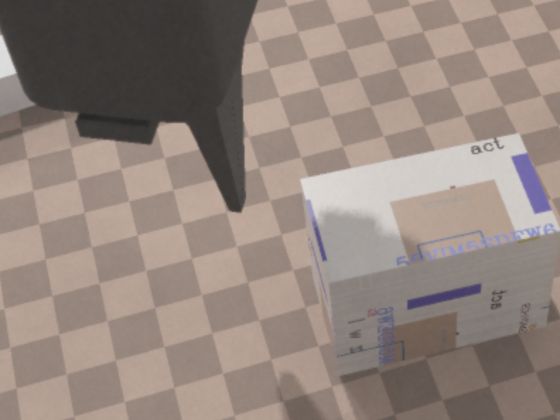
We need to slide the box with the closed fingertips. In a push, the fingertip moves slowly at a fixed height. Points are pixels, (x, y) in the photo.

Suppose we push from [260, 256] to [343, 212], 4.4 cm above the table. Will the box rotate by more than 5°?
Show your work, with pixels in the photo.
In the photo, it goes mostly right.
The center of mass is at [428, 255]. Projected to the push's height, it's at [428, 225].
The push's line passes above the center of mass.
Pushing right, above the center of mass, turns it clockwise.
Answer: Yes
